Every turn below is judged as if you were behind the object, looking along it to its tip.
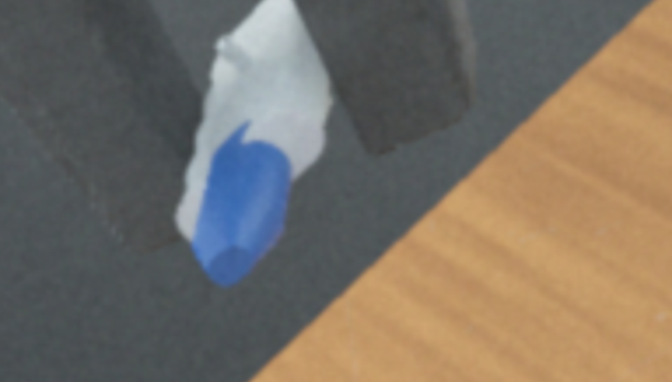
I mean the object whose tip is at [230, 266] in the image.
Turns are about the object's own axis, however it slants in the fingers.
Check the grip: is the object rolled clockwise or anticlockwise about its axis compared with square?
Clockwise
